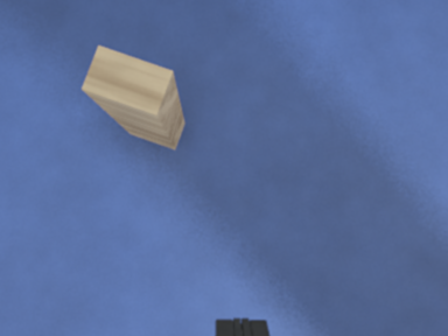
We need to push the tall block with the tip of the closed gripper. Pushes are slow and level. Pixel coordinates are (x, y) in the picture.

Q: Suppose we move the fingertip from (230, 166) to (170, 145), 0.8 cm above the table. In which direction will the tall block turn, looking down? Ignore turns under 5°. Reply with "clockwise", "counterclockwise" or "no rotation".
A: clockwise
